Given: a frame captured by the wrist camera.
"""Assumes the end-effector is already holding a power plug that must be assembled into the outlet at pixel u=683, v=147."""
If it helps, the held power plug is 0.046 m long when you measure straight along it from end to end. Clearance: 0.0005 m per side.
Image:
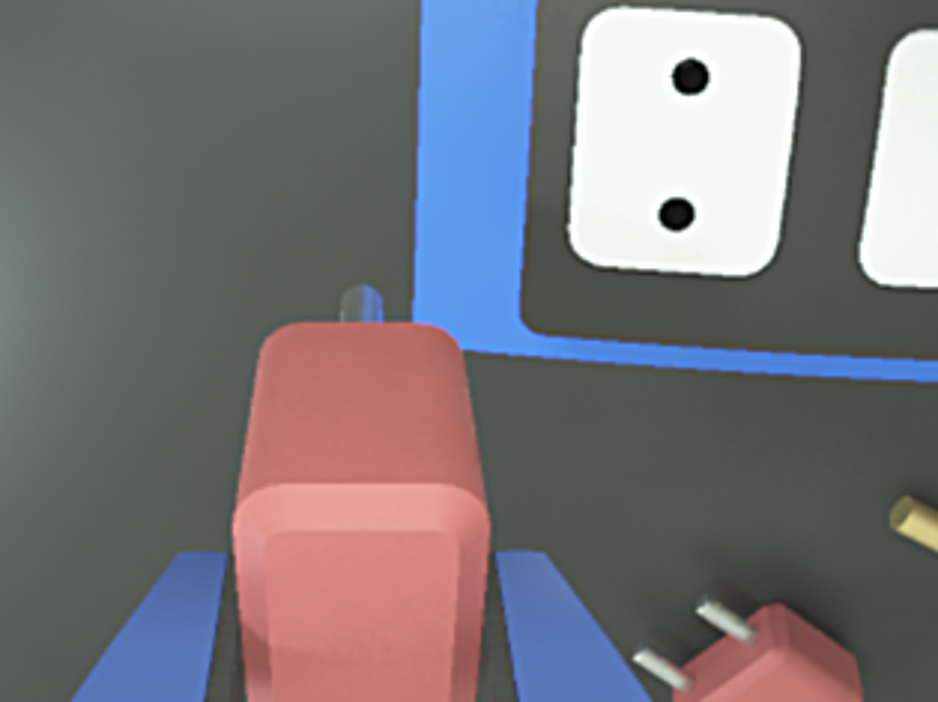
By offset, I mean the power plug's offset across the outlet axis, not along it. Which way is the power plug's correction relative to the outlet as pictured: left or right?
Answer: Right
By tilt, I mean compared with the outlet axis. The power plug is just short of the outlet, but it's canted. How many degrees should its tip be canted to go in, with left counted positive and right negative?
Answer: -12°
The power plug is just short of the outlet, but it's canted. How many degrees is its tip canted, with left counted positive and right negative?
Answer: +12°
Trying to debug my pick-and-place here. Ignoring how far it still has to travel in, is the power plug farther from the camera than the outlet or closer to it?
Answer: Farther
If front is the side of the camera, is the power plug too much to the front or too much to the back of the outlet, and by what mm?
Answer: Too much to the back, 22.6 mm.
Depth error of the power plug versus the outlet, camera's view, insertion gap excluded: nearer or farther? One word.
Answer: farther
